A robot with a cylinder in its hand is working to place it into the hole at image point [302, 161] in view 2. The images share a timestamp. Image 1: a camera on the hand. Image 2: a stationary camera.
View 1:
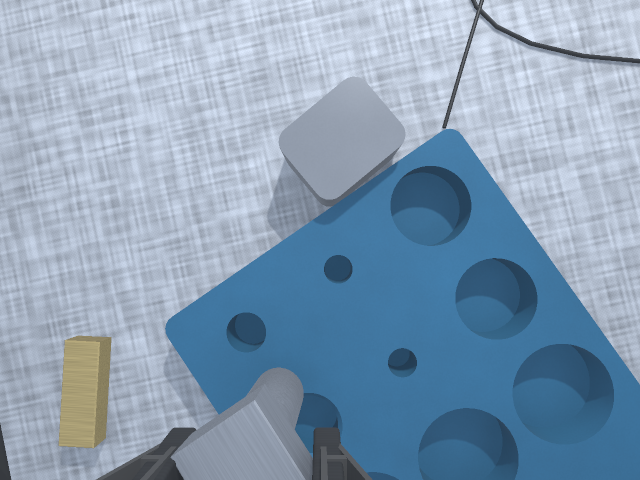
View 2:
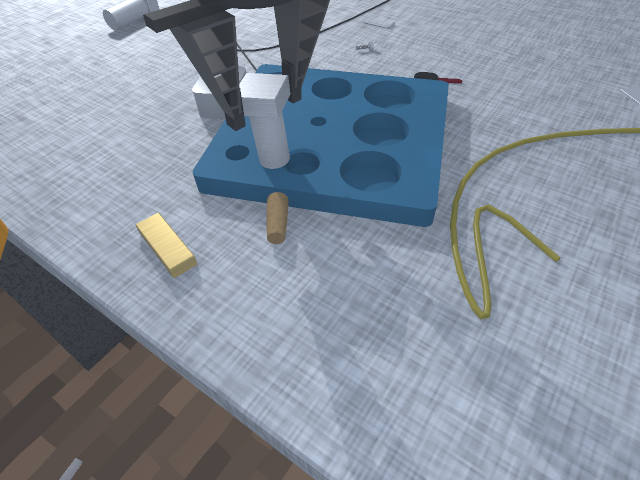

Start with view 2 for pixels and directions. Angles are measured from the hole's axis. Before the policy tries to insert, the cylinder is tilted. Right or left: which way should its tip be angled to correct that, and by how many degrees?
Left, 3 degrees

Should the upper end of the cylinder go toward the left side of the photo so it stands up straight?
No

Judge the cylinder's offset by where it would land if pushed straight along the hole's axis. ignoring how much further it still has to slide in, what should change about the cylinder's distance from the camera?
make it closer

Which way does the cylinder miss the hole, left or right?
left
